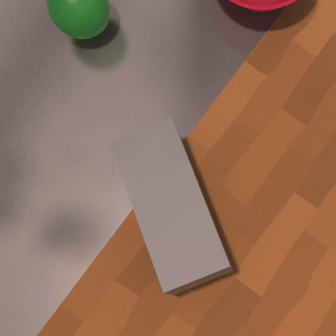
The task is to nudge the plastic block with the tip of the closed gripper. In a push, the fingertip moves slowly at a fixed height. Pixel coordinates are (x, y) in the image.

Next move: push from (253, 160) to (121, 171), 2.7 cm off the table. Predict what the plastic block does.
It slides, and turns counterclockwise by about 45° (seen from above).
